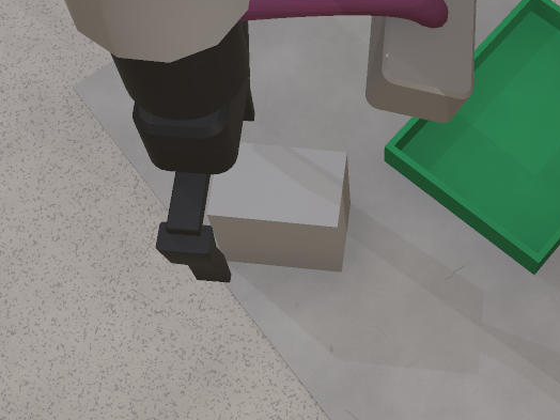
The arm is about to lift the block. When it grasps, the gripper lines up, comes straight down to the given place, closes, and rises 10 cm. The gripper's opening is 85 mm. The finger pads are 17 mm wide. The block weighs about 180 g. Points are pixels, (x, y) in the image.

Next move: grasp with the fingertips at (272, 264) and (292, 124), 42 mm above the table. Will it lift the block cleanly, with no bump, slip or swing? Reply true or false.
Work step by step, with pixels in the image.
Way in: clear.
The fingers overlap it by 27 mm from their tips.
Width at the pads: 43 mm
Once gripped, the pads press on it head-on.
Weight: about 180 g
Center of mass: (283, 208), 1 mm horizontally from the middle of where it's gripped
The pads can hold that.
Answer: true
